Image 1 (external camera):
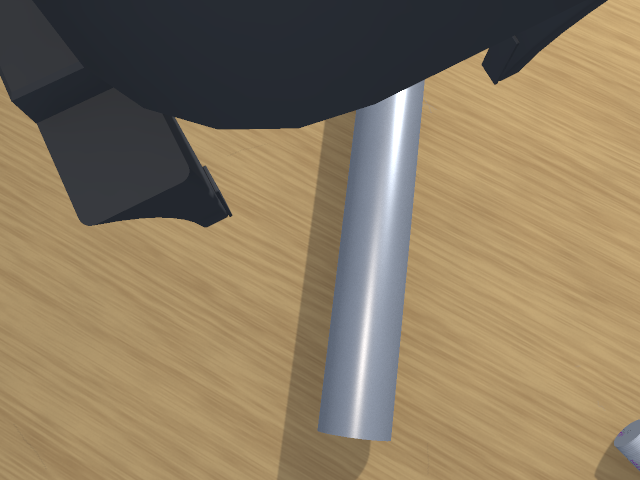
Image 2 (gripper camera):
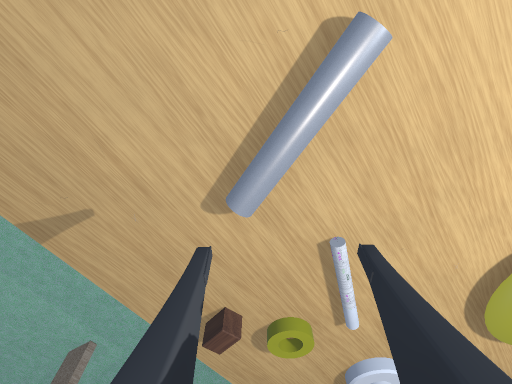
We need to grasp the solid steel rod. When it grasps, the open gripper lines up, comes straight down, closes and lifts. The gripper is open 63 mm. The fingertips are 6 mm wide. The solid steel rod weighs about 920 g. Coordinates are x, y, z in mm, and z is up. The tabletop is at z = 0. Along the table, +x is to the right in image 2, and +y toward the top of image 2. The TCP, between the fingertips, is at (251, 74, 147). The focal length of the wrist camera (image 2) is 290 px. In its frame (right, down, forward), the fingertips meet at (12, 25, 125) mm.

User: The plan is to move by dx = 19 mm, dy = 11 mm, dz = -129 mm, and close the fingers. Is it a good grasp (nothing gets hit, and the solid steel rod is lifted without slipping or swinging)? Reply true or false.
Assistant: false

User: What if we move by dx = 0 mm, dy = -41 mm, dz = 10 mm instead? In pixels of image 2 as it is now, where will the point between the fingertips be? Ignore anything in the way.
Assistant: (282, 330)

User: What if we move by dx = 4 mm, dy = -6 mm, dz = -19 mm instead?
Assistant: (288, 234)
